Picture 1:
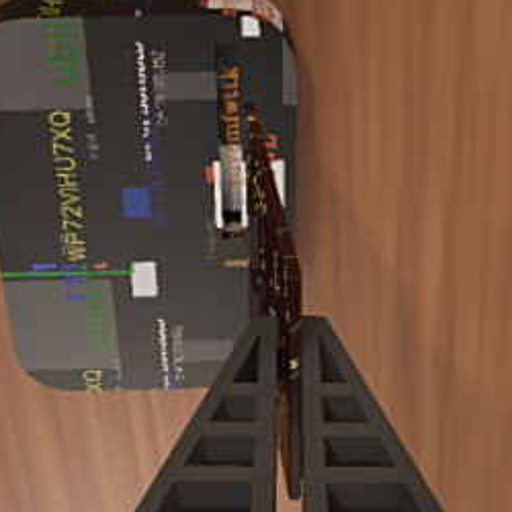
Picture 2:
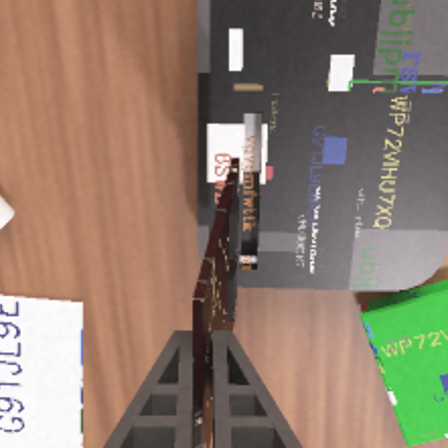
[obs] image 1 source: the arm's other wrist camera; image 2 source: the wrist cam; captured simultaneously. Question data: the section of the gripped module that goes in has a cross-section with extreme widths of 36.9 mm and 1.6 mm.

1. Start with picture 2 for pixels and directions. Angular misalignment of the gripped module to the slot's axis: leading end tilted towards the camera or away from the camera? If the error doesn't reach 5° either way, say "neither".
neither
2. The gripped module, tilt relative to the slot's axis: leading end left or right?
right
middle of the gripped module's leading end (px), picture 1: (250, 205)
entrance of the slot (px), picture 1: (229, 147)
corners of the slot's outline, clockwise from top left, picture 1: (214, 43), (238, 43), (243, 239), (222, 239)
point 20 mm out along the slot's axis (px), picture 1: (229, 204)
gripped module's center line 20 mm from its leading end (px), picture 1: (266, 273)
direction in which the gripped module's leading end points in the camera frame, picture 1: [-0.13, -0.54, 0.83]
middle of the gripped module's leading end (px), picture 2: (234, 239)
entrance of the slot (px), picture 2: (251, 195)
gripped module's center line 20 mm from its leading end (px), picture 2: (221, 294)
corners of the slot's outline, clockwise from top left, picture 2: (244, 112), (263, 112), (257, 269), (240, 269)
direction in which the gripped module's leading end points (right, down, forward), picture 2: [0.17, -0.54, 0.82]
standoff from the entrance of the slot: 19.9 mm
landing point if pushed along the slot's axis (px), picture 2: (235, 193)
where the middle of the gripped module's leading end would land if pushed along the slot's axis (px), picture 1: (249, 147)
